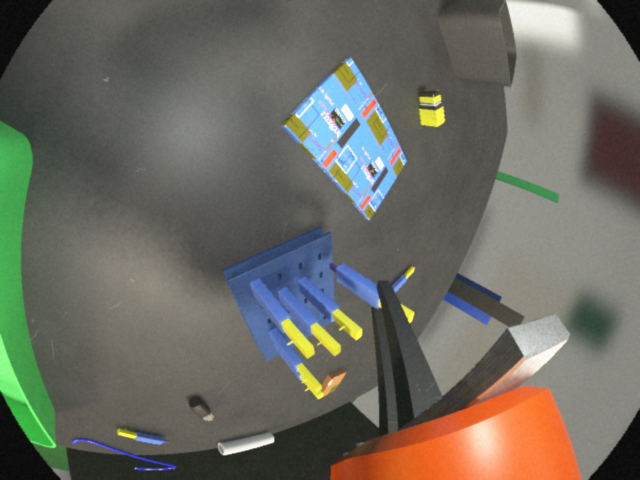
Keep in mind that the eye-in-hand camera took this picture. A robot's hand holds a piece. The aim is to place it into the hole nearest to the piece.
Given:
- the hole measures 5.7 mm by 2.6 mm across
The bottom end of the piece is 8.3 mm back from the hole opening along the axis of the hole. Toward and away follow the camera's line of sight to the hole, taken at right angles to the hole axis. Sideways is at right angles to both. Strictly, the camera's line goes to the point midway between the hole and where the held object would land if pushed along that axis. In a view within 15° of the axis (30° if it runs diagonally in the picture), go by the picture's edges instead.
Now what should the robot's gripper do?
Tilt the piece's rear end 2.1° further from the camera, pivoting on its tip. Move the piece 5 mm nearer to the camera. Then push it straight in.
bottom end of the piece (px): (330, 265)
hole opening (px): (319, 256)
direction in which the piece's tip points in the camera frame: [-0.61, -0.34, 0.71]
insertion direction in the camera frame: [-0.62, -0.38, 0.69]
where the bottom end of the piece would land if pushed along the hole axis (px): (323, 260)
